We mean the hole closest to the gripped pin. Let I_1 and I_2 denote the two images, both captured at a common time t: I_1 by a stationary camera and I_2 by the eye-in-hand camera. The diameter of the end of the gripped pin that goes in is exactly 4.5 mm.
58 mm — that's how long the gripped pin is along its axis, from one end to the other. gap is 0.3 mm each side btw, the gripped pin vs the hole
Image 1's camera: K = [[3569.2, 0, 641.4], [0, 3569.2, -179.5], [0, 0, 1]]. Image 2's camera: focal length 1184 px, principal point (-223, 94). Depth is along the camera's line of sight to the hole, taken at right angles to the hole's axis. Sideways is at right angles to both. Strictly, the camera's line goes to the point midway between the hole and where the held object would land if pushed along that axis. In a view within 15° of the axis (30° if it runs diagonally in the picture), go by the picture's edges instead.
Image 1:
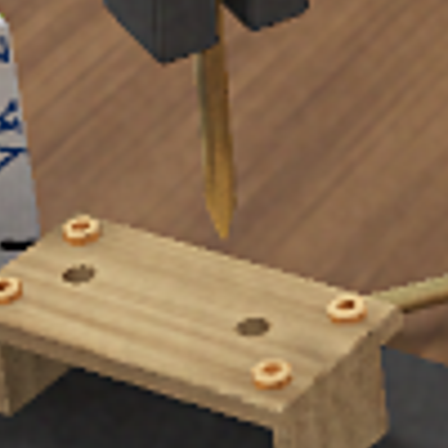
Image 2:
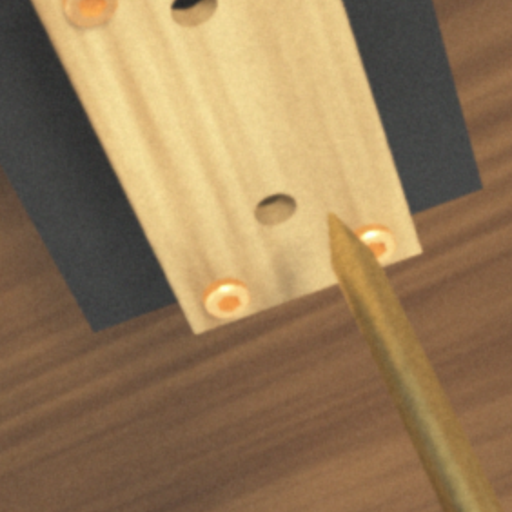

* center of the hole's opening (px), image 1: (253, 327)
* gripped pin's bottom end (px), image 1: (223, 238)
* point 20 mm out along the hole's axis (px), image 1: (237, 207)
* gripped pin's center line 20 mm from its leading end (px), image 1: (215, 126)
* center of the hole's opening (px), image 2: (275, 209)
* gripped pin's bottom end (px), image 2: (330, 214)
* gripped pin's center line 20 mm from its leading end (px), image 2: (404, 367)
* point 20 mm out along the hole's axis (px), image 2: (343, 329)
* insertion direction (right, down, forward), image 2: [-0.01, -0.56, 0.83]
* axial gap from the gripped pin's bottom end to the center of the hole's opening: 10.6 mm
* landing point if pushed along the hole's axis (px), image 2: (294, 155)
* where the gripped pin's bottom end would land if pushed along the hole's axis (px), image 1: (231, 301)
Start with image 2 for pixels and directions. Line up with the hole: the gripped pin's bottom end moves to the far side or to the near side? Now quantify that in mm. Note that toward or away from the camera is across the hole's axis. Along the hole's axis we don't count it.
far side, 6.4 mm
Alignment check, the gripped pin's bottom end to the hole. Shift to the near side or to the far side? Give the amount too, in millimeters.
far side, 6.4 mm
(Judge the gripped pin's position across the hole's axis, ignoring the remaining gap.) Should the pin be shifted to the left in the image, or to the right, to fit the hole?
It should be shifted to the left.
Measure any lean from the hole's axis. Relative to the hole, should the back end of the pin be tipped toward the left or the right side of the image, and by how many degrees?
Toward the right side, 5 degrees
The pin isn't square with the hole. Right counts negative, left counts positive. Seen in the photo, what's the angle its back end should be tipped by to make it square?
-5°
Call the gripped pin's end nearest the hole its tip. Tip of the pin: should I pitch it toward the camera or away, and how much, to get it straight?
Away, 6°
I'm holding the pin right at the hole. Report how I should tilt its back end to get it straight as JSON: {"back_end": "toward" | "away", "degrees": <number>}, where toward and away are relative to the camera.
{"back_end": "toward", "degrees": 6}
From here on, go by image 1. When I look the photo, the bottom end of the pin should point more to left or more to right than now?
right
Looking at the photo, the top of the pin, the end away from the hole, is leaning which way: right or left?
right
